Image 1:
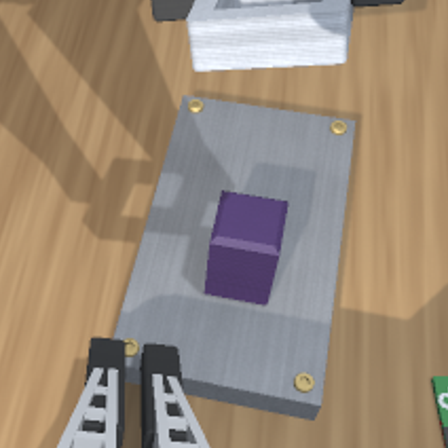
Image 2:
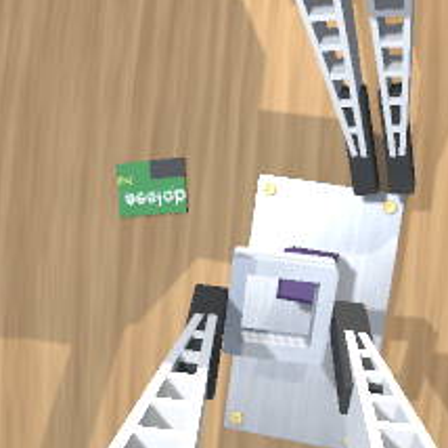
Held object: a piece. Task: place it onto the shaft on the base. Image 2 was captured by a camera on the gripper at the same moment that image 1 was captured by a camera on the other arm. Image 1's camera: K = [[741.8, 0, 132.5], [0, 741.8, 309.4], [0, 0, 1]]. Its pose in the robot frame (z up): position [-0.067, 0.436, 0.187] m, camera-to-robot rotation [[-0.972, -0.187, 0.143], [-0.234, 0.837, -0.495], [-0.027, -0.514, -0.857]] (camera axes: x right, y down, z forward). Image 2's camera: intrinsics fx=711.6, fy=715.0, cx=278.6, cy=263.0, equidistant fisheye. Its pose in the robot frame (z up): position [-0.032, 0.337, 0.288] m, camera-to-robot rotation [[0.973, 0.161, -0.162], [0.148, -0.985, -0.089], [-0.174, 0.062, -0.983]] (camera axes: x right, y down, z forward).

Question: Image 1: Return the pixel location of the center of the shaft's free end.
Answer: (250, 218)
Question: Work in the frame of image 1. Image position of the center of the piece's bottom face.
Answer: (276, 34)
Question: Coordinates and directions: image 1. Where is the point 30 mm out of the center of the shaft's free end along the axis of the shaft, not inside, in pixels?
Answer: (264, 138)
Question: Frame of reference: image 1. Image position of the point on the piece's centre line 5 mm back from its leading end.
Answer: (275, 10)
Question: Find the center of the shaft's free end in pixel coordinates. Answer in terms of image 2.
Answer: (303, 278)
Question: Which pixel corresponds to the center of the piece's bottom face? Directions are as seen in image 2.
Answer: (278, 299)
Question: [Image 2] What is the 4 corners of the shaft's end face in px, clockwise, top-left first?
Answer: (286, 254), (327, 261), (320, 302), (280, 295)
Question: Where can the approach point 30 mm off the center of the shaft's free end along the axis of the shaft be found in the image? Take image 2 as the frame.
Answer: (290, 285)
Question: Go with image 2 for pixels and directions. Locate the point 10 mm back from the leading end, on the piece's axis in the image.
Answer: (279, 312)
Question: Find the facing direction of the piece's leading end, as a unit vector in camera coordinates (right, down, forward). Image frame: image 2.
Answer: [-0.01, -0.32, 0.95]
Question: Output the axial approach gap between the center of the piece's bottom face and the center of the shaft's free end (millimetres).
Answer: 58.0 mm
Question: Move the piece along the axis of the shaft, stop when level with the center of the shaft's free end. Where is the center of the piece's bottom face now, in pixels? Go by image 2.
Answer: (306, 281)
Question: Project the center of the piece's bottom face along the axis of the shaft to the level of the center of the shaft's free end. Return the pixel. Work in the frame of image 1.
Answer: (246, 214)
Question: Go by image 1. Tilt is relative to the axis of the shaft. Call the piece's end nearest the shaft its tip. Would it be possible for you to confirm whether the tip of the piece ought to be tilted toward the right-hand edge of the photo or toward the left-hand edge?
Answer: It ought to be tilted toward the left-hand edge.
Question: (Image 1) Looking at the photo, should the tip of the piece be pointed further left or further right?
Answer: It should be pointed further left.
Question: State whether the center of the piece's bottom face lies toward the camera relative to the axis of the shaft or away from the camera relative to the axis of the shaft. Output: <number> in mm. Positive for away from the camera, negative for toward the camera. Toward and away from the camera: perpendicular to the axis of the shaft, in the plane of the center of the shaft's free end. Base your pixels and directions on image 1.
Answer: 1.1
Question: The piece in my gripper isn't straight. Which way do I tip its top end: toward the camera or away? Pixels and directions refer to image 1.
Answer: Toward the camera.
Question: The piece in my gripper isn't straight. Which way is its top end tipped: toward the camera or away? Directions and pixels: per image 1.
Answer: Away from the camera.
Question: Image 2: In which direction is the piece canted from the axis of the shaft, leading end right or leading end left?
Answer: left
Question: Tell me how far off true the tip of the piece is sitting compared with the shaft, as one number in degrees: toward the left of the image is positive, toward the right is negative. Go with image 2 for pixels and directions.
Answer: 10°
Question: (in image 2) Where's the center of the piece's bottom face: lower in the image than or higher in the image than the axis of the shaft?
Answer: lower
